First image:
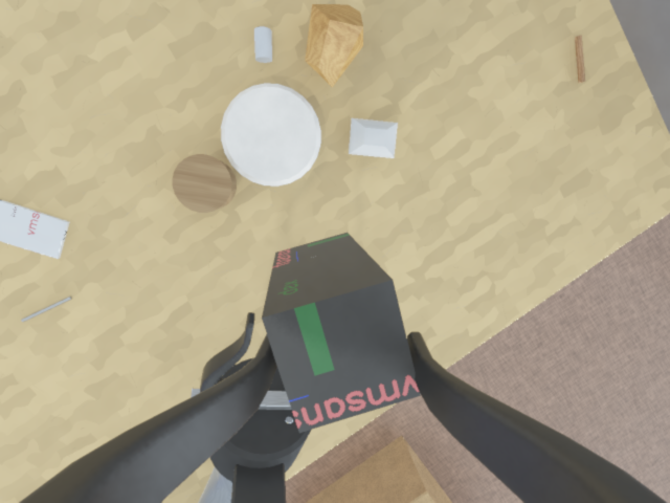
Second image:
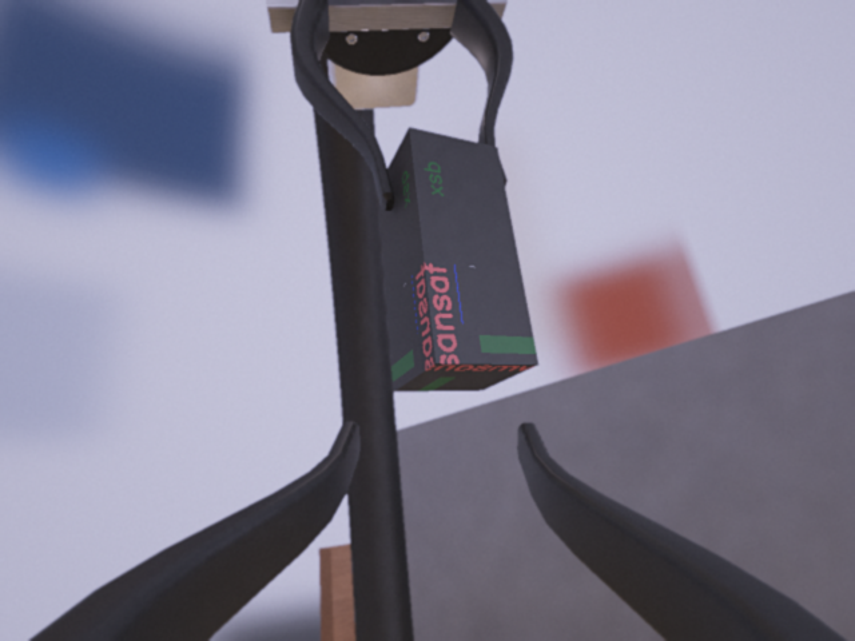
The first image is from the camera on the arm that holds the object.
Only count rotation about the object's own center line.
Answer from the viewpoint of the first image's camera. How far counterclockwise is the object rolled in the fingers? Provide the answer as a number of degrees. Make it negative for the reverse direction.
+14.6

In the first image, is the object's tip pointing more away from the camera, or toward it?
Away

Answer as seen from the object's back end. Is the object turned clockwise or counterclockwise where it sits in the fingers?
Counterclockwise

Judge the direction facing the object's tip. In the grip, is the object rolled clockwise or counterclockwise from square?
Clockwise
